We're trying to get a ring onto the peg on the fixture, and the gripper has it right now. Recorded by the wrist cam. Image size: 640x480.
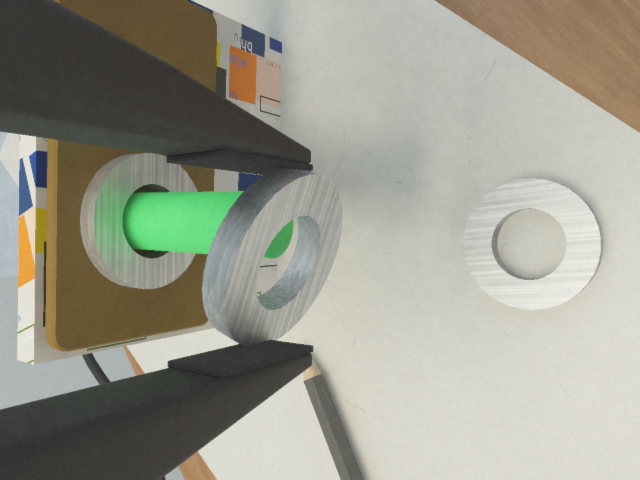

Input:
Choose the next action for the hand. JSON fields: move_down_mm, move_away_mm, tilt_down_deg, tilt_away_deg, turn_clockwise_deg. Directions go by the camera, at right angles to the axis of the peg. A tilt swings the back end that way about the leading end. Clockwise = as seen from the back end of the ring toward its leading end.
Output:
{"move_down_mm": -7.1, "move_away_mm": 15.0, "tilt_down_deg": -19, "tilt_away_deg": -4, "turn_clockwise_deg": 0}
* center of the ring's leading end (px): (267, 252)
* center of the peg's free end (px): (273, 224)
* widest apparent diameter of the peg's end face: 68 px
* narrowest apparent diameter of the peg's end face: 42 px
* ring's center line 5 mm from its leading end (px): (283, 260)
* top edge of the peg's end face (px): (275, 190)
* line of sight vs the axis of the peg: 52°
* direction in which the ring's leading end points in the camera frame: [-0.80, -0.36, 0.47]
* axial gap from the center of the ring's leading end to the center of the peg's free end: 10.3 mm
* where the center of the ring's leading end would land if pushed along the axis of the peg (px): (235, 250)
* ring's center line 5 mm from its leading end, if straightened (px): (284, 253)
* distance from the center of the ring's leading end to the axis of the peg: 16.6 mm
